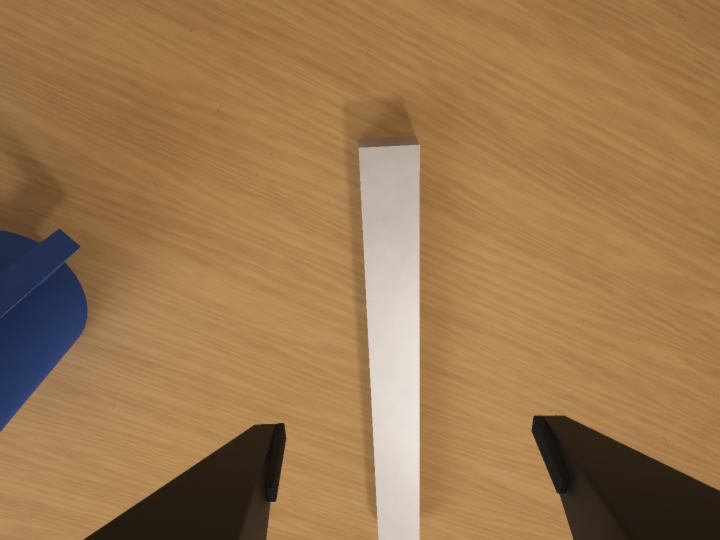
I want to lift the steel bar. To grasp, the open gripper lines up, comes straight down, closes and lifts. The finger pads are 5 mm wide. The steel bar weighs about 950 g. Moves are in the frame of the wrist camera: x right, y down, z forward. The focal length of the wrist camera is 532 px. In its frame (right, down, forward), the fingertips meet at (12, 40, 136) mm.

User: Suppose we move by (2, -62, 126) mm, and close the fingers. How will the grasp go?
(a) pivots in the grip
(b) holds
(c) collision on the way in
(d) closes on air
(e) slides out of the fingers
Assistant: a

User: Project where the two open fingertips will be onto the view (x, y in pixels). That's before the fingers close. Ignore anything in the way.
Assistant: (325, 228) and (453, 223)
